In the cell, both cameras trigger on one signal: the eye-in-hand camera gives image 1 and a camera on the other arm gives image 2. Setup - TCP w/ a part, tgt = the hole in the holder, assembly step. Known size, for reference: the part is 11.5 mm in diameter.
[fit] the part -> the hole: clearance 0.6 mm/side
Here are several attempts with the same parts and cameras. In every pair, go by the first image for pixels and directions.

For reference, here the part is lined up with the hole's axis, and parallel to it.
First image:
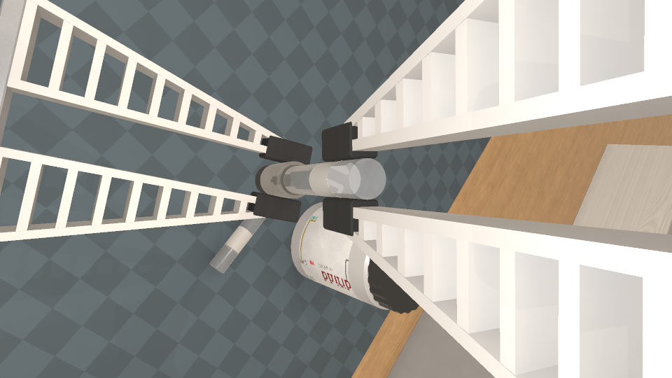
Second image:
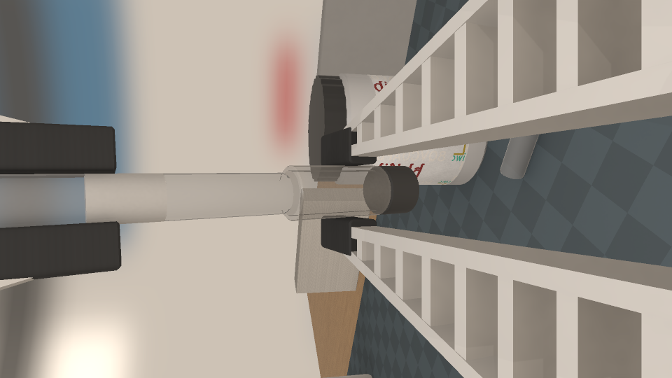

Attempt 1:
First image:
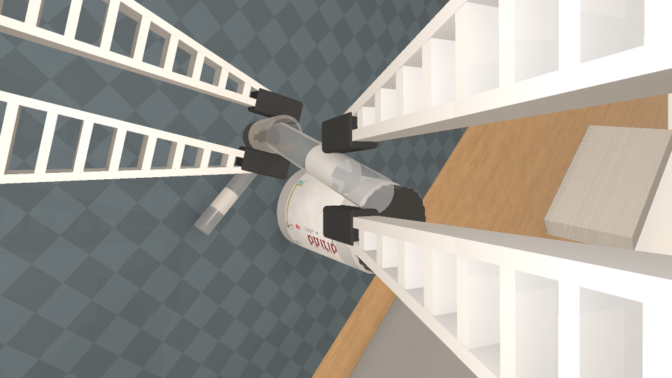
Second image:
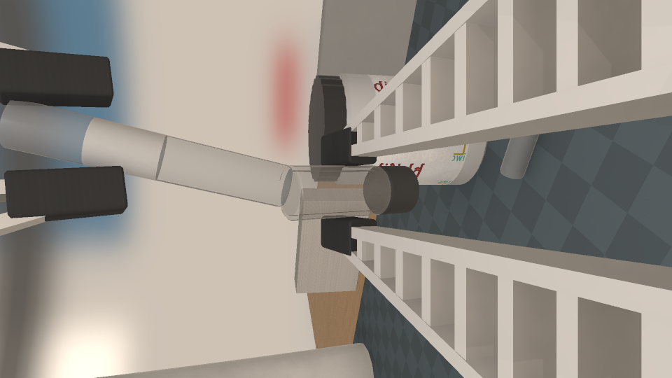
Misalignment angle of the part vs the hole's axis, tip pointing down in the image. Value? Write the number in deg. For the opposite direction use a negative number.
-18.0

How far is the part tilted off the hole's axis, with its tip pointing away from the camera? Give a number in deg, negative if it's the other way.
-7.5

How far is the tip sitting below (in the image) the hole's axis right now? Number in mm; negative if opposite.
0.4

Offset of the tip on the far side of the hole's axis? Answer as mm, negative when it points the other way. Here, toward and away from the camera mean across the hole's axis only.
-3.9

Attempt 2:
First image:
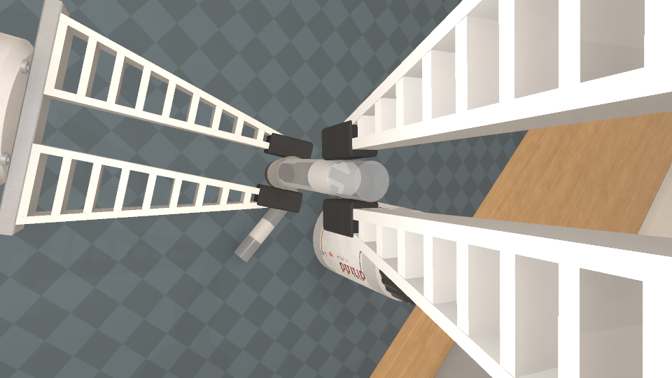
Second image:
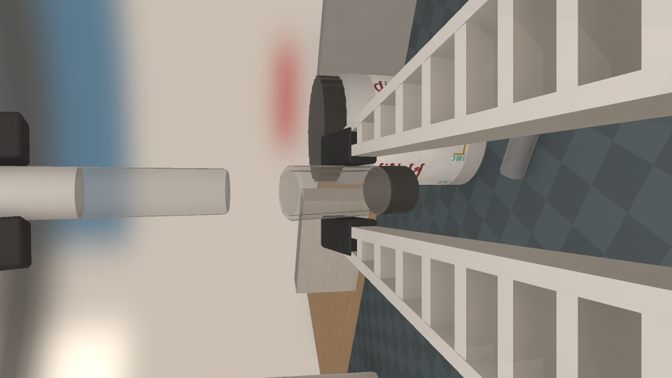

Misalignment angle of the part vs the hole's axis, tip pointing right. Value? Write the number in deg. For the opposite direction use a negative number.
-10.2

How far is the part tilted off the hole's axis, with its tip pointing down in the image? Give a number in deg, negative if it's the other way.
-3.2

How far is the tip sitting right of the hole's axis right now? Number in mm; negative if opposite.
-4.1

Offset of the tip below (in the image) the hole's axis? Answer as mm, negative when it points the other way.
0.2

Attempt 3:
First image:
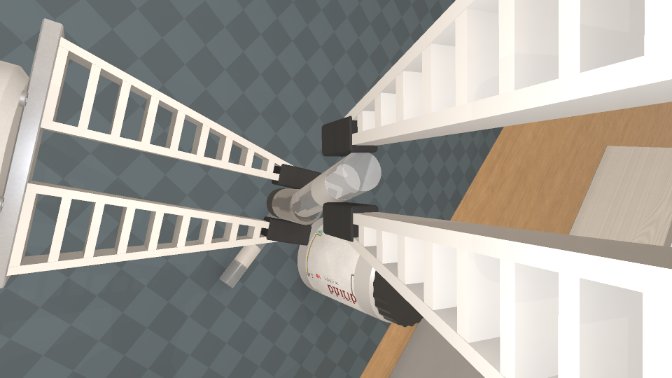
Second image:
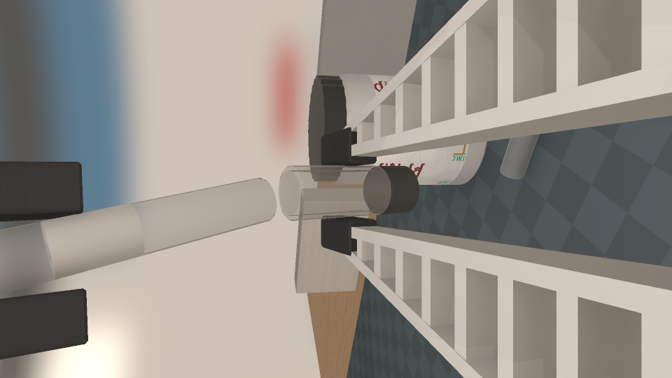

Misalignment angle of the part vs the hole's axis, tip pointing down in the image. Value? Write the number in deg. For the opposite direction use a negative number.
10.0

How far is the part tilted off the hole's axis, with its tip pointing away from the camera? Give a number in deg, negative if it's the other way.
5.9

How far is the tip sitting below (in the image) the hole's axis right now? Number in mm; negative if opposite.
-1.4

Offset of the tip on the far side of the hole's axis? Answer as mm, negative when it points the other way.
-4.7

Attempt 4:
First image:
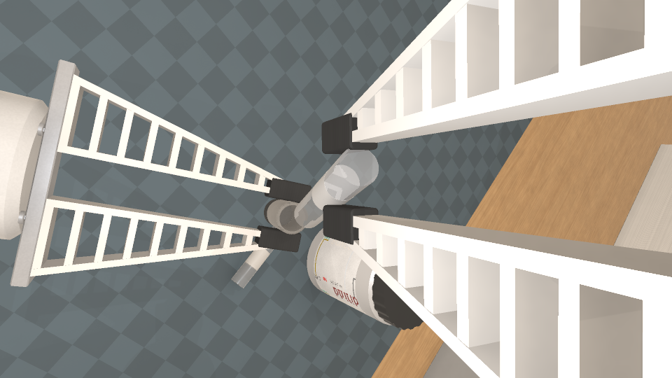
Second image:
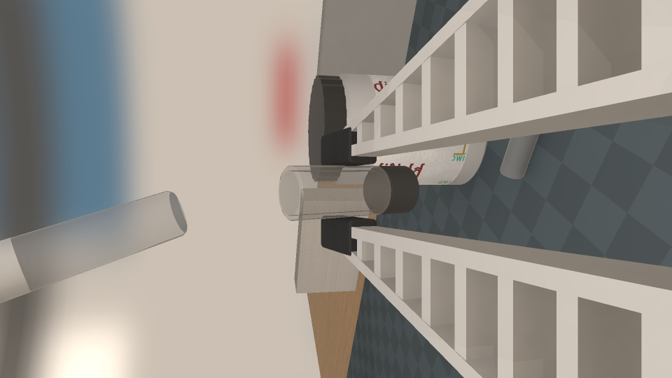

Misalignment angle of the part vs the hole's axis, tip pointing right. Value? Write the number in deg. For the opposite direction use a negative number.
0.6

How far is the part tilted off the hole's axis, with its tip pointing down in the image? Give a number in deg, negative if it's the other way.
16.3

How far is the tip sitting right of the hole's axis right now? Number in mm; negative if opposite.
-0.2

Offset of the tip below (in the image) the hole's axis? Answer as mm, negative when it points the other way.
-3.8

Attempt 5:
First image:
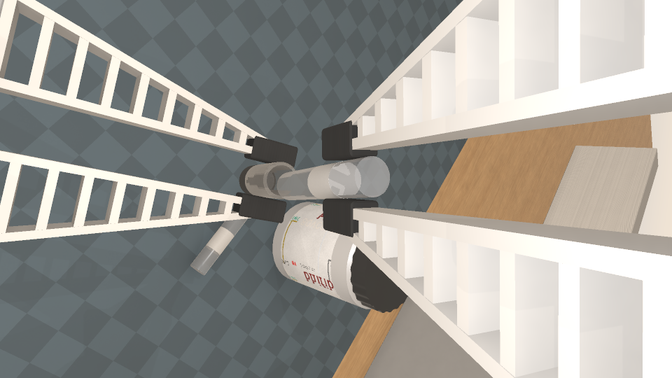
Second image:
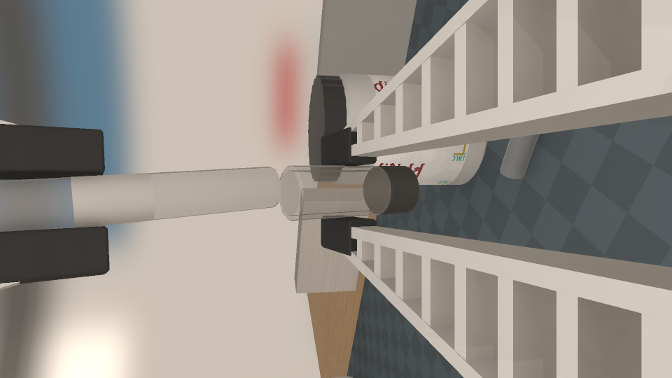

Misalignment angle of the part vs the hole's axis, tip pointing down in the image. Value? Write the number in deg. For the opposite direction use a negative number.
2.8

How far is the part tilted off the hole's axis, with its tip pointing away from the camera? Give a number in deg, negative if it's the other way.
-0.9

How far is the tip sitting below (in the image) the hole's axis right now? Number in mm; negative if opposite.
2.3

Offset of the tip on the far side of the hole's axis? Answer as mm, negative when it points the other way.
2.1
